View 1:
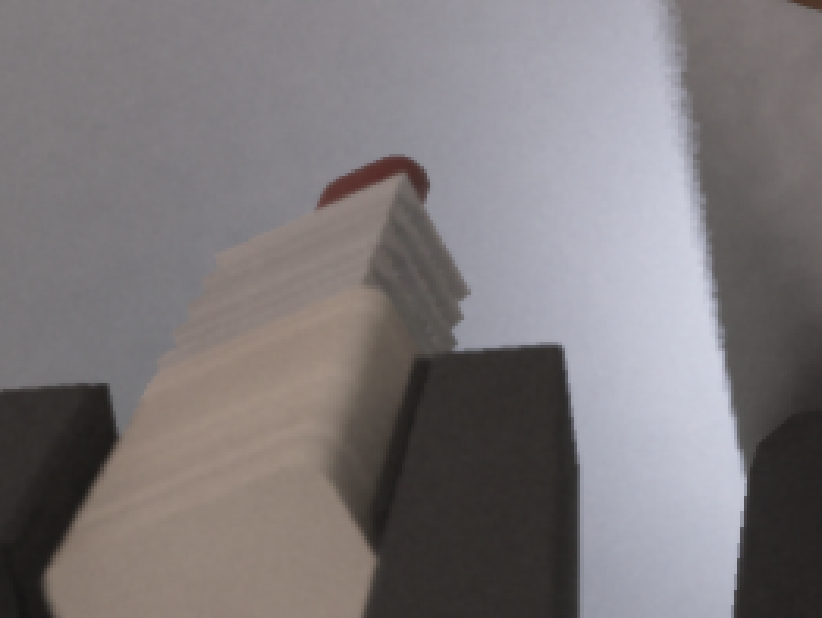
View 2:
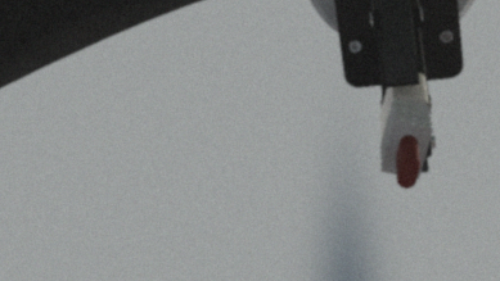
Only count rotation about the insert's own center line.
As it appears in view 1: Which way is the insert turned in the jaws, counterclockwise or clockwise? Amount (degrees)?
19° counterclockwise
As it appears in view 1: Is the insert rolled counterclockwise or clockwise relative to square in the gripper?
Counterclockwise
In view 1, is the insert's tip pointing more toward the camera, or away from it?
Away
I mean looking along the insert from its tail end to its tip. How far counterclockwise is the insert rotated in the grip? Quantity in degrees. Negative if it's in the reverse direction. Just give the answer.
19
